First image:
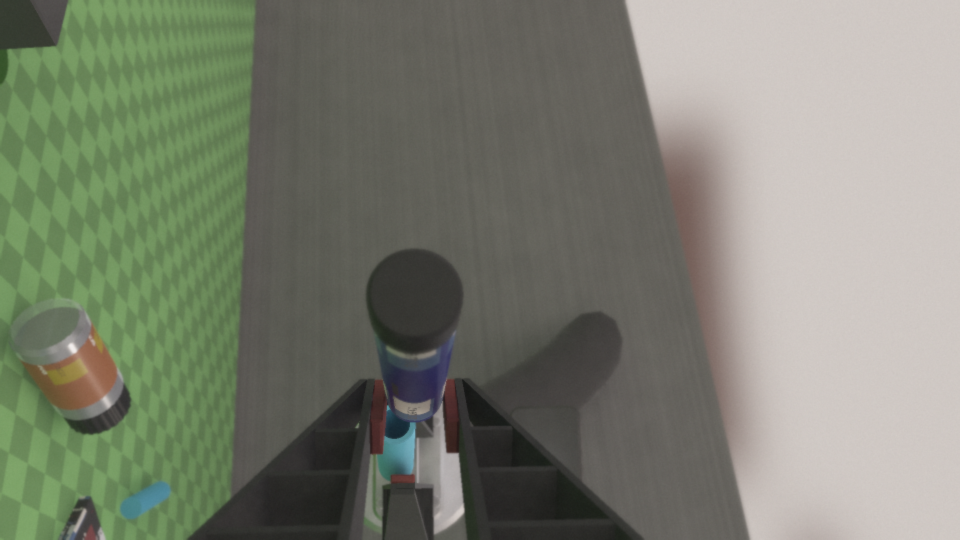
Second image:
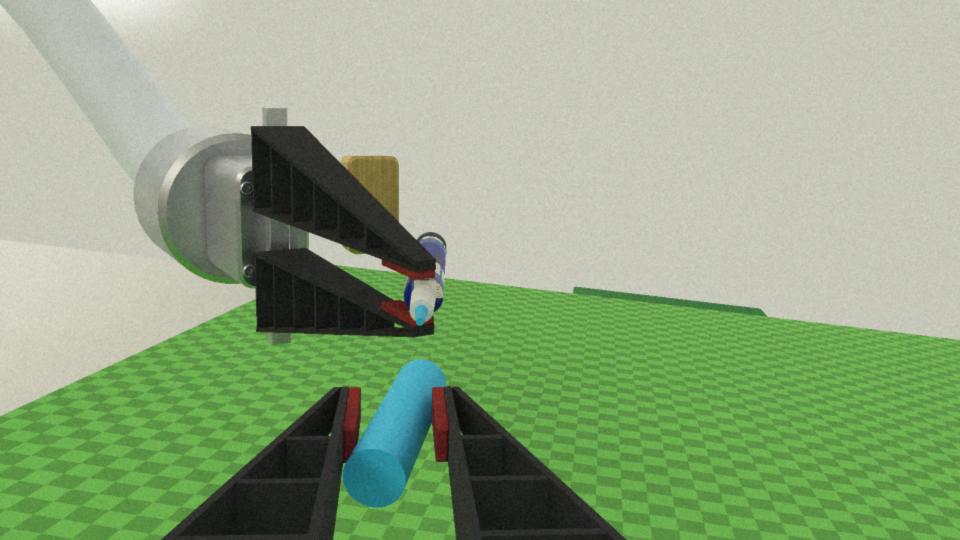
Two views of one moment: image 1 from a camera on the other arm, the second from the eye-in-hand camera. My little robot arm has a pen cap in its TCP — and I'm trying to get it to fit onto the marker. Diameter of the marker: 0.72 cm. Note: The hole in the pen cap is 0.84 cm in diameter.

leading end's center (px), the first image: [394, 423]
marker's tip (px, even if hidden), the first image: [414, 413]
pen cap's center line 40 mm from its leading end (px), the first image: [395, 459]
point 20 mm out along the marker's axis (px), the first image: [414, 424]
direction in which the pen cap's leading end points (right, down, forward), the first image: [0.09, -0.44, -0.89]
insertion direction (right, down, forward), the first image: [0.08, -0.31, -0.95]
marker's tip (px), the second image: [419, 321]
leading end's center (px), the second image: [422, 382]
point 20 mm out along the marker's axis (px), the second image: [416, 345]
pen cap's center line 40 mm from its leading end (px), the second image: [383, 460]
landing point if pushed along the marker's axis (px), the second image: [426, 341]
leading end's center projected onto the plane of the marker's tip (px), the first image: [391, 405]

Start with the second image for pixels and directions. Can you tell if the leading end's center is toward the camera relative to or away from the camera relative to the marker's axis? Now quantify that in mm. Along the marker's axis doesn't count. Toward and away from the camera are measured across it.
away, 5.2 mm

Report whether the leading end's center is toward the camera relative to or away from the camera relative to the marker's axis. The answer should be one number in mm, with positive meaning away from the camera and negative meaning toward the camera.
5.2

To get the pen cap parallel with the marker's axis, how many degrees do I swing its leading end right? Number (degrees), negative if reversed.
-8

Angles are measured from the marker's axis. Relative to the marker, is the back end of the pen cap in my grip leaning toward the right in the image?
No

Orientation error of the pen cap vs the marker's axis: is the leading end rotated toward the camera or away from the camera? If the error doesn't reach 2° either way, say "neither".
neither

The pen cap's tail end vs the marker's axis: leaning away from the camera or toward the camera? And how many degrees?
away, 2°

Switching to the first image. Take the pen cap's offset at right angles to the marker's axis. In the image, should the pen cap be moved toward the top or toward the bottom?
Bottom
